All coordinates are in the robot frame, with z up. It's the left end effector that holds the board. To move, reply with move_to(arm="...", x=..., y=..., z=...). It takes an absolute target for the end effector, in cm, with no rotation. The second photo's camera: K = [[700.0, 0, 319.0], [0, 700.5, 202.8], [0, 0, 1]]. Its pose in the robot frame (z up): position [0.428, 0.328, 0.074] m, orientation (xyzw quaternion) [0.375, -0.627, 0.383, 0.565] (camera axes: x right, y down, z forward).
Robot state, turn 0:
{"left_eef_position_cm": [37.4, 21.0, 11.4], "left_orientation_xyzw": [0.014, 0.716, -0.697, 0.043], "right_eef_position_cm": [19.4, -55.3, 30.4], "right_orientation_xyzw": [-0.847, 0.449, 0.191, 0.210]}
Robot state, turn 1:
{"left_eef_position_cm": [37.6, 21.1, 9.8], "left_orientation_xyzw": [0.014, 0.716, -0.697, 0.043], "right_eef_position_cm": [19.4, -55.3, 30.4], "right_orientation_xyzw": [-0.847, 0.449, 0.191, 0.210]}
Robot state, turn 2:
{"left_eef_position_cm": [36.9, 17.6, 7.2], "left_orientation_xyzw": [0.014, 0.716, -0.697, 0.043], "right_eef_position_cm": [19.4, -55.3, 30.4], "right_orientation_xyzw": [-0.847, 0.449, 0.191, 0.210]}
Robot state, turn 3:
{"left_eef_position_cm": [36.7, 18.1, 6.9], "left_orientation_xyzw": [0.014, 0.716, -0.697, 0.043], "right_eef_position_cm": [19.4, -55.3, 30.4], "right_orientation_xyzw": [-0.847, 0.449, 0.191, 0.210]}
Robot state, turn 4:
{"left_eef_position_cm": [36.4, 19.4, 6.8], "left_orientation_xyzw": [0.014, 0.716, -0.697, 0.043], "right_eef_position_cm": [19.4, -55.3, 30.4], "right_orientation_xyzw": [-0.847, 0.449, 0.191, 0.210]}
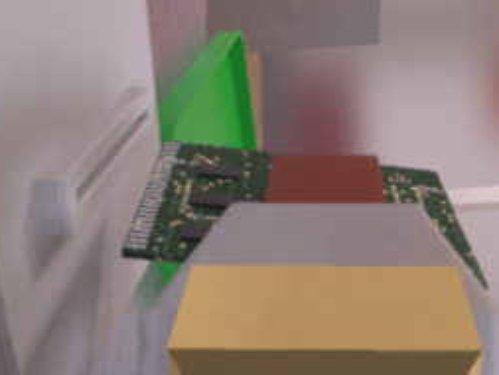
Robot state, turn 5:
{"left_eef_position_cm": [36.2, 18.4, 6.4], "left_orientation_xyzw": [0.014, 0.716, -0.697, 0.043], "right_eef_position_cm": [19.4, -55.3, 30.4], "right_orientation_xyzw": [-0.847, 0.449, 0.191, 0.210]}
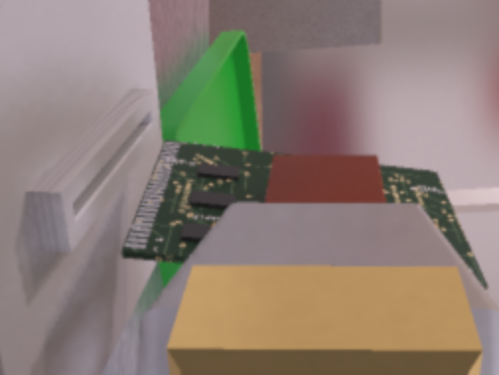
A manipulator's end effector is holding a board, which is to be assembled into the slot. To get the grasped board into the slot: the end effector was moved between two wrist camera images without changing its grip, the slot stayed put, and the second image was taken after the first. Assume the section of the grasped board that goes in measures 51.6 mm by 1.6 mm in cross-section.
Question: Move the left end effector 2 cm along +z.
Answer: move_to(arm="left", x=36.2, y=18.4, z=8.4)

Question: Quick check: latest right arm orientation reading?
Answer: [-0.847, 0.449, 0.191, 0.210]

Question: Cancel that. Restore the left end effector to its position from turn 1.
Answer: move_to(arm="left", x=37.6, y=21.1, z=9.8)
